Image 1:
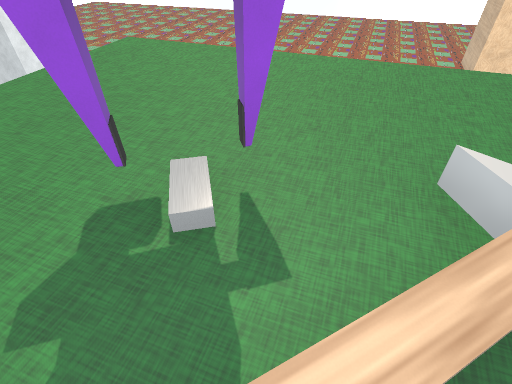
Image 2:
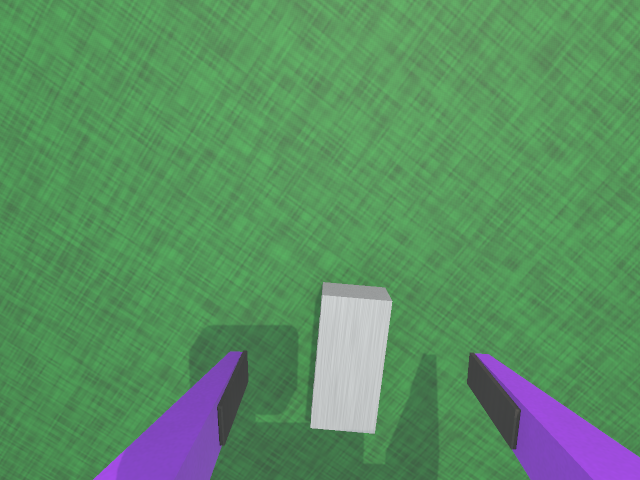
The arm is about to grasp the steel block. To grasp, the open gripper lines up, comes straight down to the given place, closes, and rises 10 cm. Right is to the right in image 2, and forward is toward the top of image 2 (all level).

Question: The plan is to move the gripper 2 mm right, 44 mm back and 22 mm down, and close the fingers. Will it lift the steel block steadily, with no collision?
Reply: No.
